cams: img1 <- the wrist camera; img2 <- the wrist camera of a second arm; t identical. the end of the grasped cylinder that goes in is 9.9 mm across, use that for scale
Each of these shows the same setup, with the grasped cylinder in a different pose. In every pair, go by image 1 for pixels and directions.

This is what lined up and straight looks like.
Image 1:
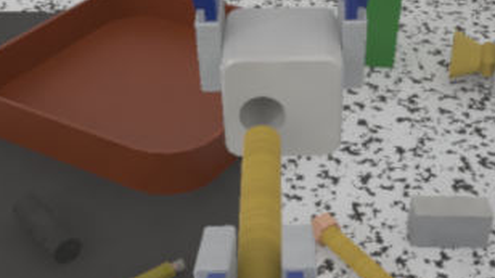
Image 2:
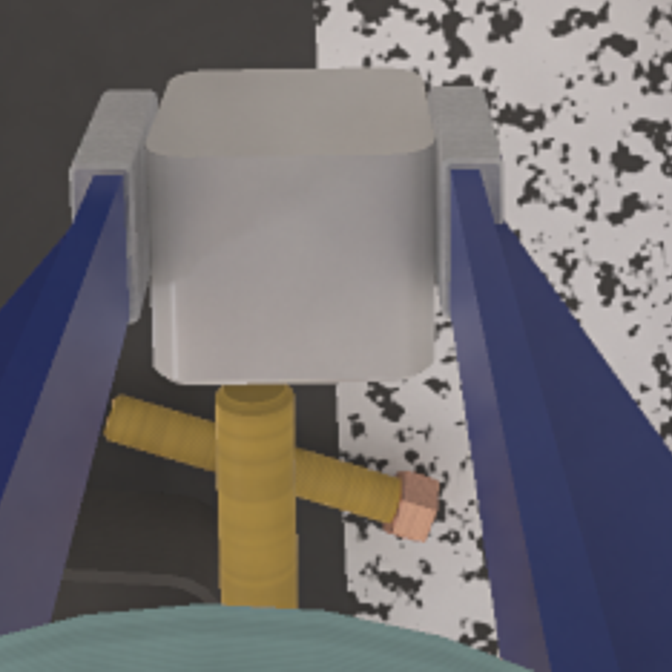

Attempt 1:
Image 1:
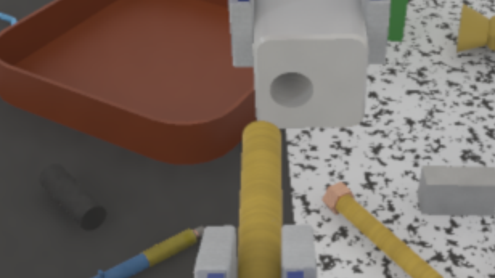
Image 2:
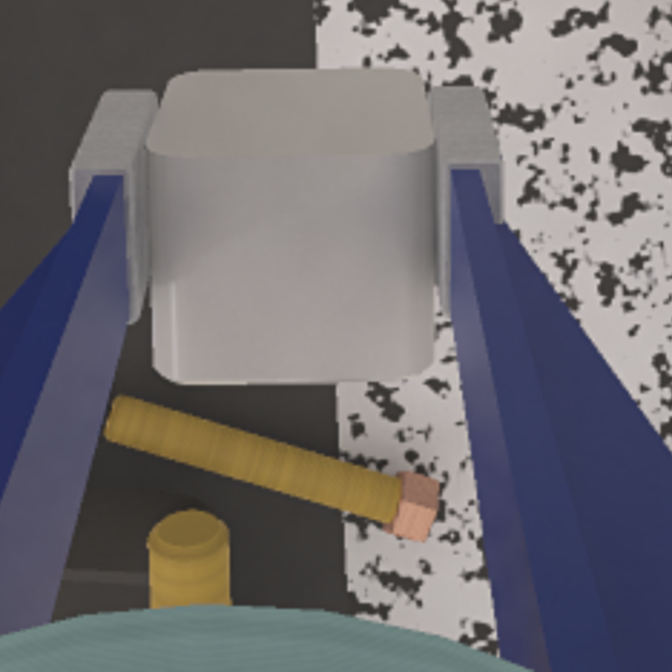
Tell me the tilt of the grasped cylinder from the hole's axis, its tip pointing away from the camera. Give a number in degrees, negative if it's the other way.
0
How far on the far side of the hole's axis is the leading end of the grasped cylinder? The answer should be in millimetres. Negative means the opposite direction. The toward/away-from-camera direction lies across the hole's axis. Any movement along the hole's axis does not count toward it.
-5.1
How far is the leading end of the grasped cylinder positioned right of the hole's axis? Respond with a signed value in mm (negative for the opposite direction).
-8.3
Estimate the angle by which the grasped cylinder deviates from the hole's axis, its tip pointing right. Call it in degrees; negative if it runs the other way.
0
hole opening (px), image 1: (291, 90)

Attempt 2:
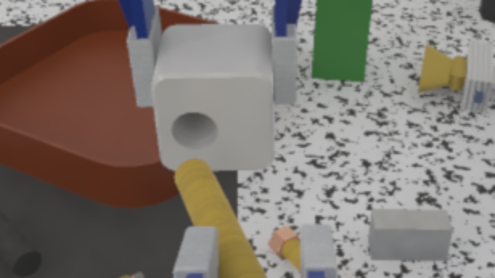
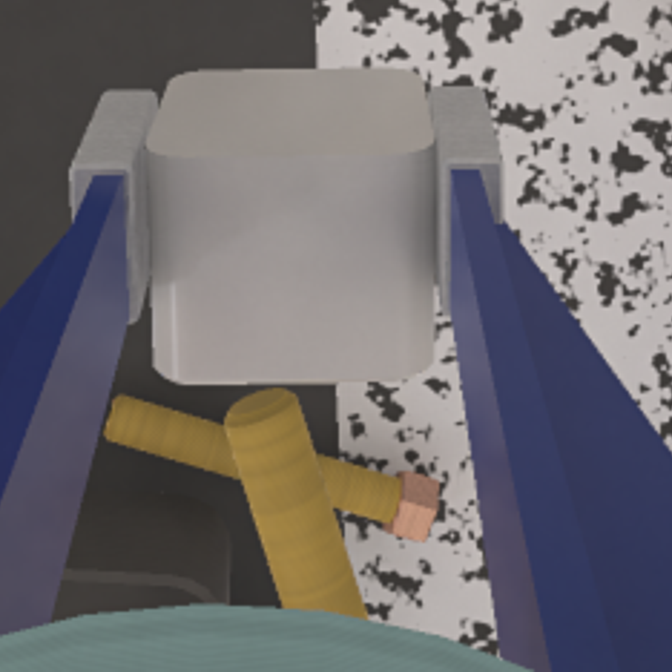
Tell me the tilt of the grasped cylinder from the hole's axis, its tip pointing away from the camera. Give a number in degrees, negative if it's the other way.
14
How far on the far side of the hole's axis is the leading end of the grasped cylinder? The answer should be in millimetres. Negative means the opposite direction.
3.8
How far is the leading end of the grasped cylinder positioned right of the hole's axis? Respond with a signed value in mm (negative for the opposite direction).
0.8
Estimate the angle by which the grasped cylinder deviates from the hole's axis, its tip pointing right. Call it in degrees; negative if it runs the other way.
-15
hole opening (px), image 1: (194, 131)

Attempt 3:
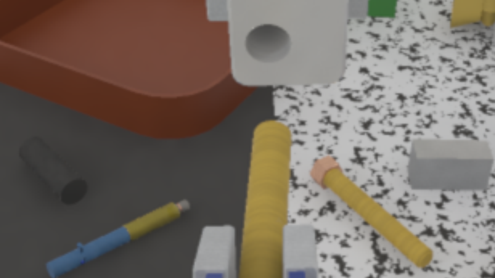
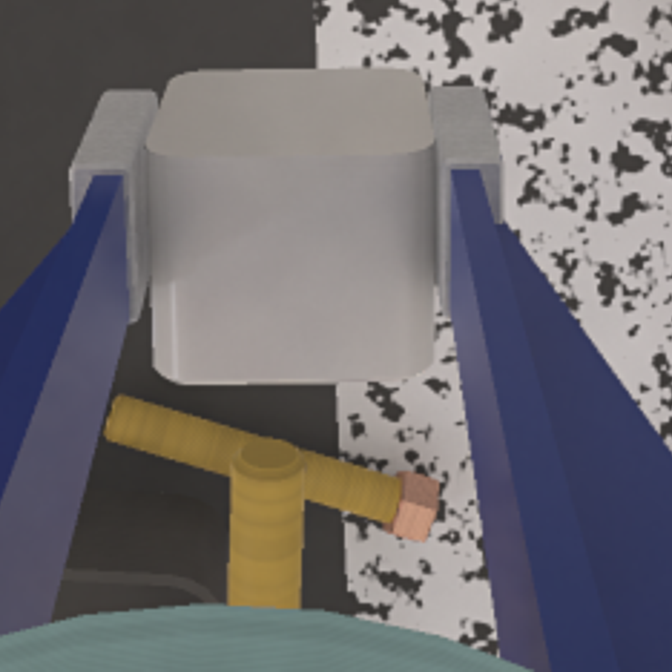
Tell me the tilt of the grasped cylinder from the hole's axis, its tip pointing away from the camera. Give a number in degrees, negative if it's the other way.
0
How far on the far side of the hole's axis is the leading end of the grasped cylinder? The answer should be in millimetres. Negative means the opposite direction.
11.1
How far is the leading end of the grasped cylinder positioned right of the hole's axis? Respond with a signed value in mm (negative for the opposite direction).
1.3
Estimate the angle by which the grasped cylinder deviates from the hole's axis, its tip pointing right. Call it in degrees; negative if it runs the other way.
3
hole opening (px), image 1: (268, 43)

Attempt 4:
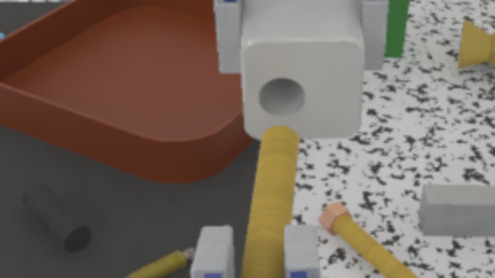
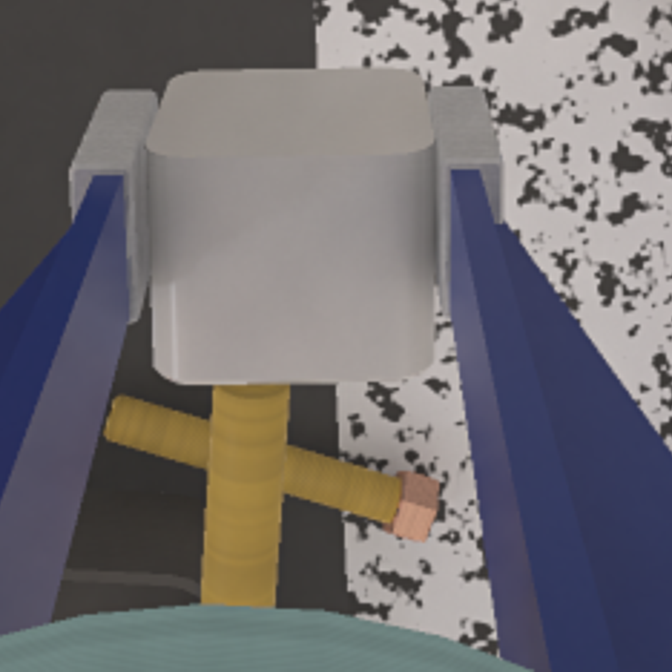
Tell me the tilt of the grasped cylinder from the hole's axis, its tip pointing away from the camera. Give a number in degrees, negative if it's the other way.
0
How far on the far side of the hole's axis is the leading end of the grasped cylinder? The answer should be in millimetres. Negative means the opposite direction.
5.4
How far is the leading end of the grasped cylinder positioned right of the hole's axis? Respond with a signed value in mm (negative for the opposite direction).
-0.5
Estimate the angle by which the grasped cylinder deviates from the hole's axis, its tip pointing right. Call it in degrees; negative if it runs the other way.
5
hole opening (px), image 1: (282, 97)
